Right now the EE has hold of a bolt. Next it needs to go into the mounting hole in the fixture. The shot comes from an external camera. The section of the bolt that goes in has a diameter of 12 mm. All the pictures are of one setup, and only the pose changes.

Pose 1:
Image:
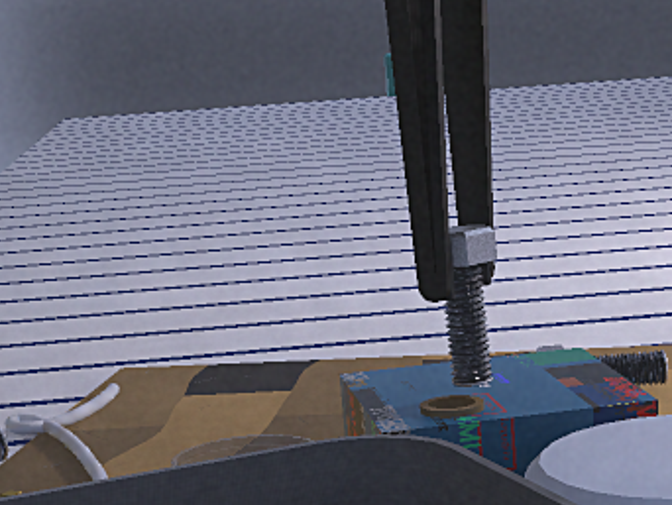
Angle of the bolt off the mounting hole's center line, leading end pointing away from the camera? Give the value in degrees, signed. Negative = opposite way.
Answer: -3
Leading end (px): (472, 382)

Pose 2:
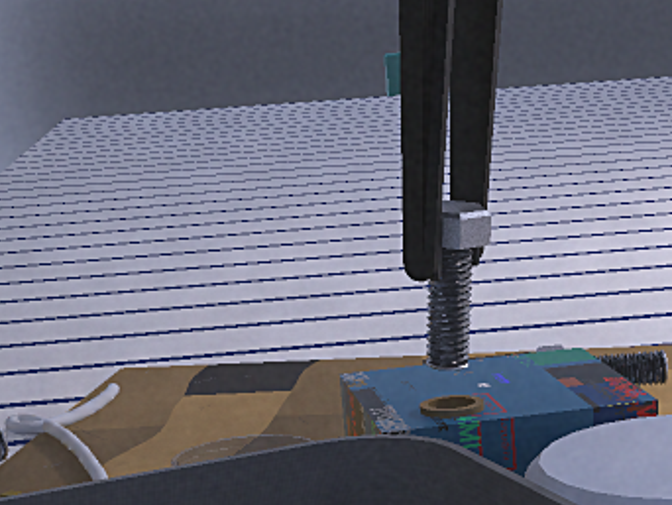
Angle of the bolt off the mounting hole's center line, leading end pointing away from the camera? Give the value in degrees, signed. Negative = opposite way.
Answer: +3
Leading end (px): (447, 365)
